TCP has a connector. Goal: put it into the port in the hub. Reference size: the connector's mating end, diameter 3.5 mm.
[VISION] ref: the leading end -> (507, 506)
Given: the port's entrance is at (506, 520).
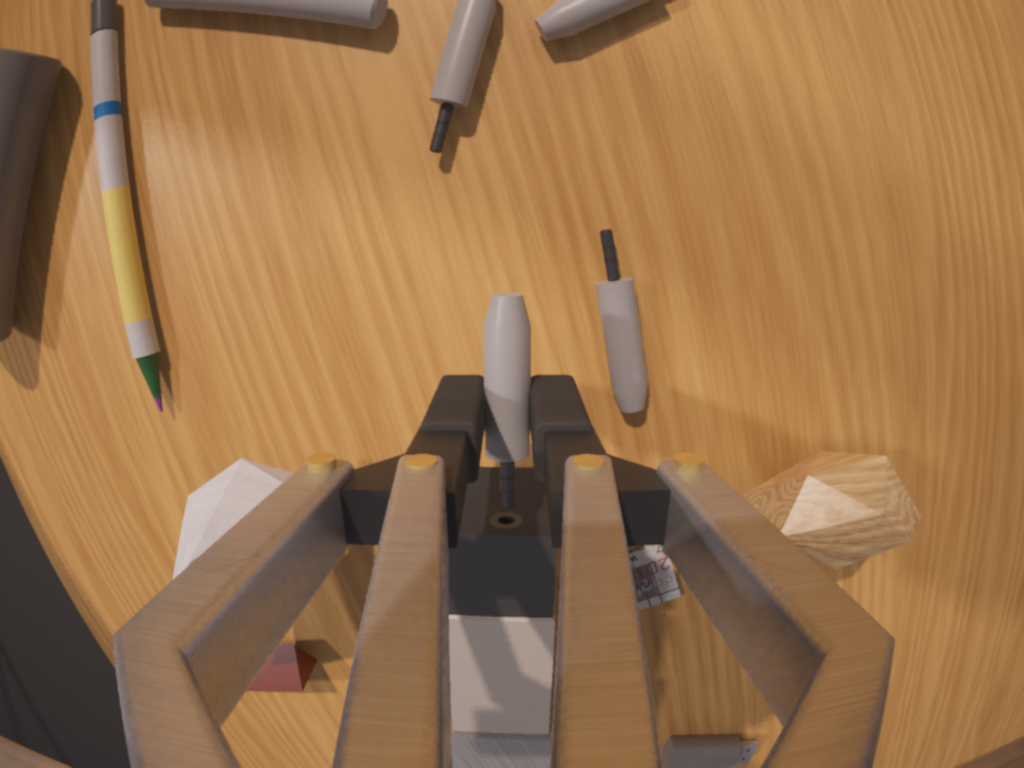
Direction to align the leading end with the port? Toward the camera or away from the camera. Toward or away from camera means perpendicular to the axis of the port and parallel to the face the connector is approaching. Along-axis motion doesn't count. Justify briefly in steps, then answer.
Leading end at (507, 506), port at (506, 520)
Gap along the axis ≈ 4.9 mm
Pushed straight in, it lands at (507, 523)
Its miss has a component of 3.5 px toward the camera
Scale that way ≈ 1.99 px/mm
Offset = 3.5 / 1.99 = 1.8 mm
Answer: Away
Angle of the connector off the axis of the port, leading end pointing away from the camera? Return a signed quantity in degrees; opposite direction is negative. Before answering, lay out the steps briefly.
Leading end at (507, 506)
50 mm back along its center line: (507, 297)
If it were straight, that would be at (507, 297)
The difference has a component of 0.1 px toward the camera
At about 0.58 px/mm, that's 0.1 / 0.58 = 0.2 mm
Its back end leans asin(0.2 / 50) = 0° that way
Answer: 0
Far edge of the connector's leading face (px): (507, 503)
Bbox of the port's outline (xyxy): [497, 516, 514, 524]
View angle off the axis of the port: 61°
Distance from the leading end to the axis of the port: 1.8 mm
